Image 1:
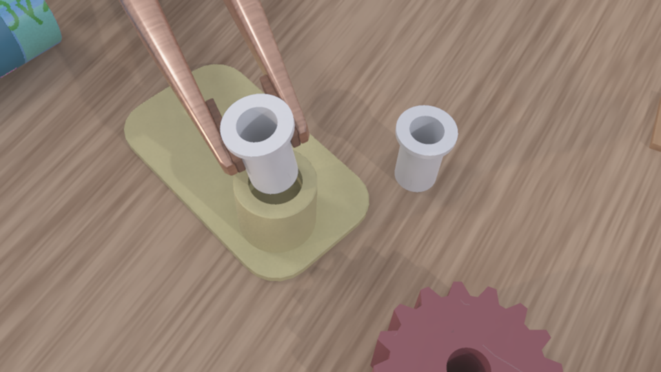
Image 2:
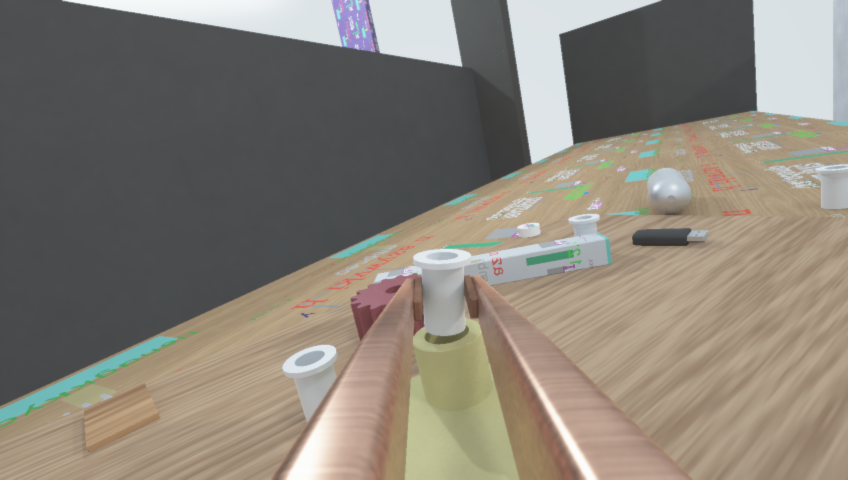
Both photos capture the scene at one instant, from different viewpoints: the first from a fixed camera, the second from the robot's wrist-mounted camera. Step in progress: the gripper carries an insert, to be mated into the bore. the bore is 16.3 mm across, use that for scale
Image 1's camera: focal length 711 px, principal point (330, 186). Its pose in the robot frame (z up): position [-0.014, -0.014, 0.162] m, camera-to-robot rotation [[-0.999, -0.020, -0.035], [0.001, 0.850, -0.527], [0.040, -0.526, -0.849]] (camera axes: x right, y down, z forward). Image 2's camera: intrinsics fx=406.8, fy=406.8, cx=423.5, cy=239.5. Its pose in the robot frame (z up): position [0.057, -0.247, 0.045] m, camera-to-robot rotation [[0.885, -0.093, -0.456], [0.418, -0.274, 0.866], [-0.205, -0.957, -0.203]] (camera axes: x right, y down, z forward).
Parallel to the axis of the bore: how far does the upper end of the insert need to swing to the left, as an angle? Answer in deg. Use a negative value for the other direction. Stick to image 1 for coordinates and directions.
-9

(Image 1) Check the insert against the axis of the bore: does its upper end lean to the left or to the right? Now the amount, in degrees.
Left, 9 degrees

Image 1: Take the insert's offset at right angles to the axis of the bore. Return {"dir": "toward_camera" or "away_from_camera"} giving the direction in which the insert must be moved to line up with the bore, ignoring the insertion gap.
{"dir": "toward_camera"}

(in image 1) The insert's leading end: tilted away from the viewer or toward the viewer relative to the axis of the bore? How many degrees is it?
Away, 3 degrees

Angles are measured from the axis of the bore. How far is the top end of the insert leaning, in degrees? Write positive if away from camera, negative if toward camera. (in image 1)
-3°
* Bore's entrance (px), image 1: (275, 181)
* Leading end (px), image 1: (273, 172)
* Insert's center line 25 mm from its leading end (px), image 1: (257, 126)
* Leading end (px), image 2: (444, 326)
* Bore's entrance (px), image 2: (446, 333)
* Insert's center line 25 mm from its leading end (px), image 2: (442, 258)
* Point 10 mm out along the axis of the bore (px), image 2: (441, 307)
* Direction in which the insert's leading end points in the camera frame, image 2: [0.05, 0.98, 0.21]
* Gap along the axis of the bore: 3 mm
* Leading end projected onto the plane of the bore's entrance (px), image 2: (446, 334)
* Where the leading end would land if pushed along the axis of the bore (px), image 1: (274, 177)

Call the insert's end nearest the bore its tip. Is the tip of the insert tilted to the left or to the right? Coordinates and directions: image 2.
The tip is tilted to the left.
